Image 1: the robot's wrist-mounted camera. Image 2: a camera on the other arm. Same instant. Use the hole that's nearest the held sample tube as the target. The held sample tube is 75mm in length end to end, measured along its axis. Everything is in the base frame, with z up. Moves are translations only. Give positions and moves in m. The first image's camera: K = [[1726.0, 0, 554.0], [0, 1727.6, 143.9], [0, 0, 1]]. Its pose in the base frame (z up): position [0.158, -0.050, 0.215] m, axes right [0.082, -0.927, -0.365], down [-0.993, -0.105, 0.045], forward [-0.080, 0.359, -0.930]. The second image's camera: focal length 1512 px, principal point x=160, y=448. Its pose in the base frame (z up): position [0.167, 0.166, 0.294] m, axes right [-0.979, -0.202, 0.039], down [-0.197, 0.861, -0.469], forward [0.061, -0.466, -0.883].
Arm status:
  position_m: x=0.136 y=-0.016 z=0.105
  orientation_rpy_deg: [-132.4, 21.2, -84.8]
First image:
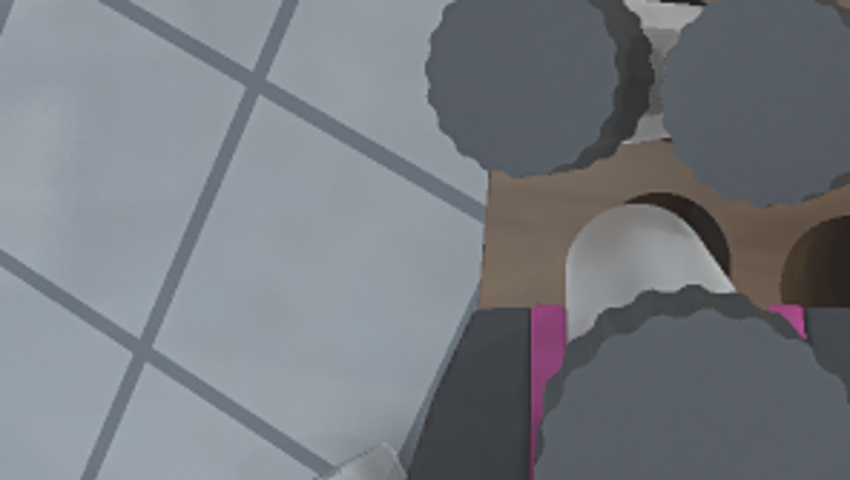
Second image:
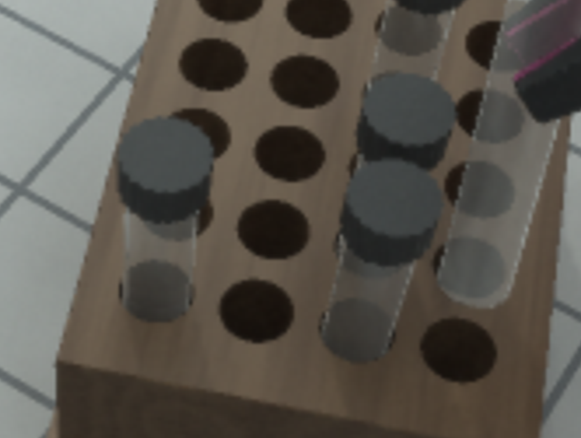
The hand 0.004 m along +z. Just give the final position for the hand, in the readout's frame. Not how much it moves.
x=0.136 y=-0.016 z=0.109
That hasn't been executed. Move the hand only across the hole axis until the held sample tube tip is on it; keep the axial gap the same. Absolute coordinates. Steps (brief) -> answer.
Now at x=0.136 y=-0.016 z=0.105
Move by x=-0.001 y=0.003 z=0.000
x: 0.136 - 0.001 = 0.135
y: -0.016 + 0.003 = -0.013
z: 0.105 + 0.000 = 0.105
Final answer: x=0.135 y=-0.013 z=0.105
